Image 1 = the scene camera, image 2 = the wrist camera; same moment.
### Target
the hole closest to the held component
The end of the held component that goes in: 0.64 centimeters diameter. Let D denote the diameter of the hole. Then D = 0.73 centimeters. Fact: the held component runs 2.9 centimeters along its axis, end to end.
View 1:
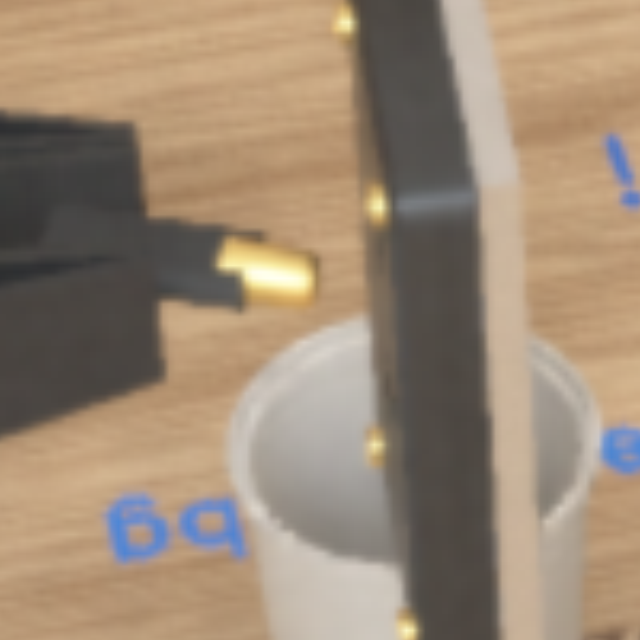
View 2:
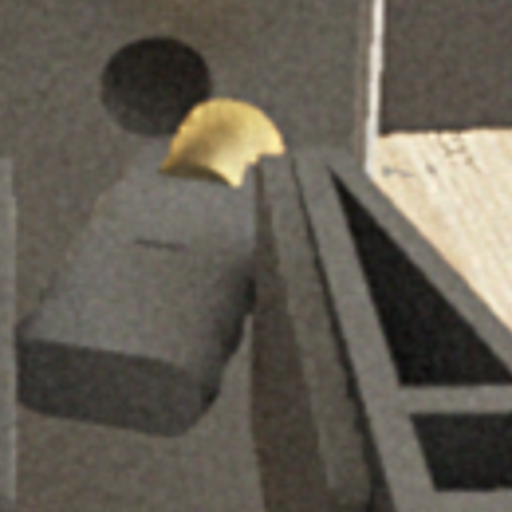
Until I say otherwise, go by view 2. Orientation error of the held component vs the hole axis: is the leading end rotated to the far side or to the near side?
far side
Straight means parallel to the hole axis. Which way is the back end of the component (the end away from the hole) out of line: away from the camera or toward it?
Toward it
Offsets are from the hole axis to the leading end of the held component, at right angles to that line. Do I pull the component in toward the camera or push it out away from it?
Pull it in toward the camera, 0.7 mm.
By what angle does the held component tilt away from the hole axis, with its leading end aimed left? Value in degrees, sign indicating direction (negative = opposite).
-17.8
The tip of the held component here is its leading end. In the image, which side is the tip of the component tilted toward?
Right
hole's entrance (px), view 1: [379, 246]
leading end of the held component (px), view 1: [315, 281]
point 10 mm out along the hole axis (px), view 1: [284, 257]
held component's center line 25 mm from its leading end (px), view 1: [82, 245]
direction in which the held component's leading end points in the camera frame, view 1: [0.98, 0.15, -0.13]
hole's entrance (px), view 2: [155, 87]
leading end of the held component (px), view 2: [233, 143]
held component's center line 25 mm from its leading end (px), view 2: [122, 350]
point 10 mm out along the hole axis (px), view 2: [167, 167]
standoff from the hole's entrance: 7.2 mm
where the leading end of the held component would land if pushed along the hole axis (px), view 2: [222, 86]
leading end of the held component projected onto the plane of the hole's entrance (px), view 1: [384, 273]
